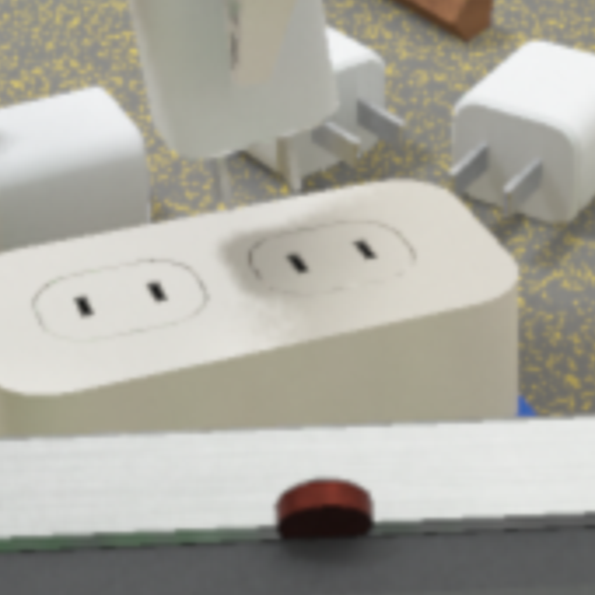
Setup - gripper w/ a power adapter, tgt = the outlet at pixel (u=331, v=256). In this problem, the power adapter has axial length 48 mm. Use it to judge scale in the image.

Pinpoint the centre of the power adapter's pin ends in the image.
(259, 194)
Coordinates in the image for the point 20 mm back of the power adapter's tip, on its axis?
(241, 94)
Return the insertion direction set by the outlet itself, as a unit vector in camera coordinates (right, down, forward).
[0.02, 0.96, 0.27]
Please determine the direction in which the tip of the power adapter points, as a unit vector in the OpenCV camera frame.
[0.14, 0.94, 0.30]
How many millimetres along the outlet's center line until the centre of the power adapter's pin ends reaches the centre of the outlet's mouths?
9.1 mm
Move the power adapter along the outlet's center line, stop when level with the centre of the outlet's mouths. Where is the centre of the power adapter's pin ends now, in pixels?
(261, 240)
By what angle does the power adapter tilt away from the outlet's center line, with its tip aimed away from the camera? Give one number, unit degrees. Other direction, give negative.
2
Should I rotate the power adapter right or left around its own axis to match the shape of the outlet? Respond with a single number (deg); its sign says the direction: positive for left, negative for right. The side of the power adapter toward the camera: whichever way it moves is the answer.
0
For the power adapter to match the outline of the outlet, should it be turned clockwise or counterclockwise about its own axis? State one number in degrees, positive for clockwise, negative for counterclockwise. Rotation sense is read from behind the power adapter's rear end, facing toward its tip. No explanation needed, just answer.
0
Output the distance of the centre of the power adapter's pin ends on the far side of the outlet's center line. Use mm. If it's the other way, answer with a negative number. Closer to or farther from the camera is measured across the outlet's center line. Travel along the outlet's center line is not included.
7.1
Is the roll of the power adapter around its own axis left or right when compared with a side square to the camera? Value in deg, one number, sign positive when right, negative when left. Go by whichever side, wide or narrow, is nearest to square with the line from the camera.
13
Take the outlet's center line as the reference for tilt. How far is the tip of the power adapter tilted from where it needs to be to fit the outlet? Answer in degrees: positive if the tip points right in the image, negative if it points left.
+7°
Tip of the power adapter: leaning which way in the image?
Right
